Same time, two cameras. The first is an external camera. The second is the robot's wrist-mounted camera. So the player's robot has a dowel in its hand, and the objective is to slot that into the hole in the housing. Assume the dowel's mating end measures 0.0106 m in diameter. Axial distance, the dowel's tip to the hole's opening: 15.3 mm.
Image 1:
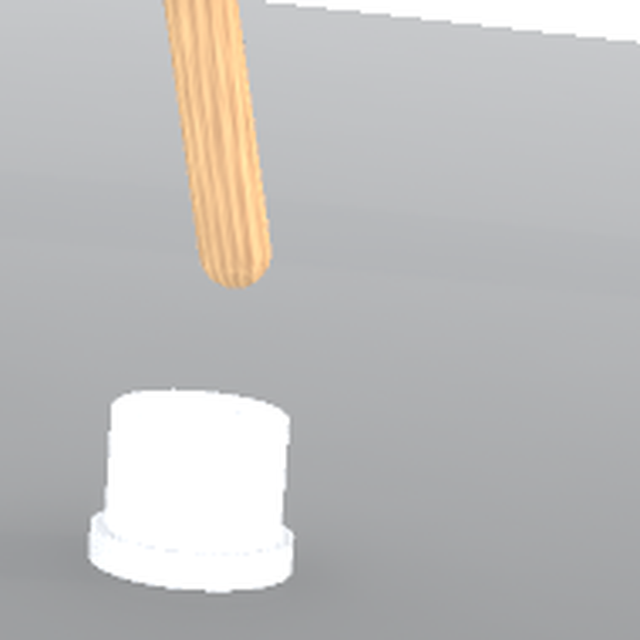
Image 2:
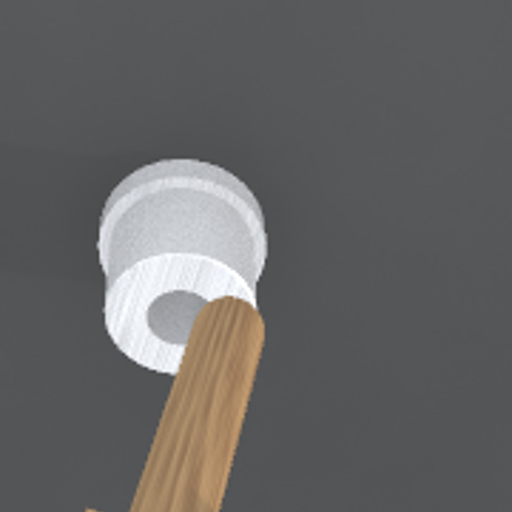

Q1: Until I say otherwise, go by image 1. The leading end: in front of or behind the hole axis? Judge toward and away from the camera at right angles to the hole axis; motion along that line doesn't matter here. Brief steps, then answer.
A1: Image 1: leading end at (239, 287), hole at (200, 409)
Image 2: leading end at (234, 313), hole at (180, 318)
Let g be the gap along the axis, d the offset away from image 1's camera, and s the offset to the right in image 1
s ≈ 4.4 mm
In image 1 it looks 18.4 mm out along the axis: 0.98 g + 0.22 d = 18.4
In image 2 it looks -1.0 mm out along the axis: 0.64 g - 0.75 d + 0.19 s = -1.0
Solving: g = 15.3 mm, d = 15.5 mm
Answer: Behind
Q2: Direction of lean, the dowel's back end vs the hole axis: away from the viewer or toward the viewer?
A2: Away
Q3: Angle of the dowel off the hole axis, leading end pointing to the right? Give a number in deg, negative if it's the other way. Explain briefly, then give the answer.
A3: Leading end at (239, 287)
30 mm back along its center line: (211, 81)
If it were straight, that would be at (254, 82)
The difference has a component of 42.5 px to the left
At about 6.98 px/mm, that's 42.5 / 6.98 = 6.1 mm
Its back end leans asin(6.1 / 30) = 12° that way, so its leading end points to the right
Answer: 12
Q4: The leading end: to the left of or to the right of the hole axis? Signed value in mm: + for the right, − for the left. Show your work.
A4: Leading end at (239, 287), hole at (200, 409)
Gap along the axis ≈ 15.3 mm
Pushed straight in, it lands at (232, 389)
Its miss has a component of 30.0 px to the right
Scale that way ≈ 6.89 px/mm
Offset = 30.0 / 6.89 = 4.4 mm
Answer: 4.4
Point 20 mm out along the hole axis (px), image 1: (210, 273)
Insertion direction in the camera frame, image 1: [-0.11, 0.94, 0.34]
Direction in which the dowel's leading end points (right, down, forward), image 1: [0.09, 0.94, 0.33]
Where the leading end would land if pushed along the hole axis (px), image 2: (233, 249)
